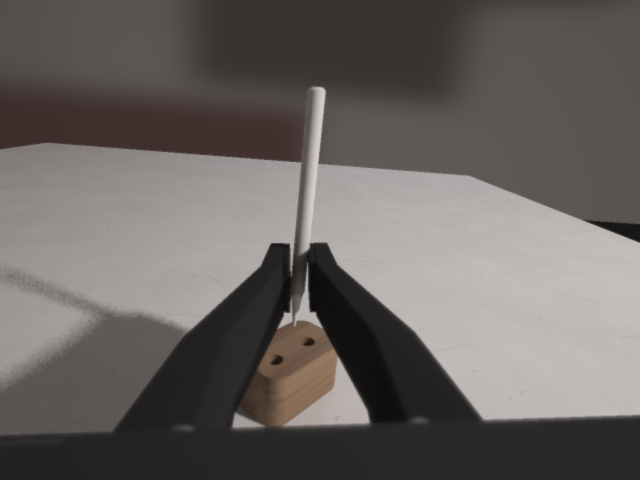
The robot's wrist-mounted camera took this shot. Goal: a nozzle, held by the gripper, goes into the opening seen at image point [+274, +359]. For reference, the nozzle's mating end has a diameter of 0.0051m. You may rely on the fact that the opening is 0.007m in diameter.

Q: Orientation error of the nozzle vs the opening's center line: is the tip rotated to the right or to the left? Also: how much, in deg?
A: left, 1°
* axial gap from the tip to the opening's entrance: 8 mm
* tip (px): [293, 326]
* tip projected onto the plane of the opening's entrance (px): [292, 341]
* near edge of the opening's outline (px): [274, 364]
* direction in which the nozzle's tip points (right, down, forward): [-0.10, 0.92, 0.37]
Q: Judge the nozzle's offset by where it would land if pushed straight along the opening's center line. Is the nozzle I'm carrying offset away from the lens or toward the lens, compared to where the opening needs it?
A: It's offset away from the lens.
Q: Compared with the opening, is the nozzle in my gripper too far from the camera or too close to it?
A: It's too far from the camera.
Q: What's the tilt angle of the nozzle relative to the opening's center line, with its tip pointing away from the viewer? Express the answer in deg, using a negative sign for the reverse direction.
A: 3
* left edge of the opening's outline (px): [266, 359]
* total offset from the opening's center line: 15 mm
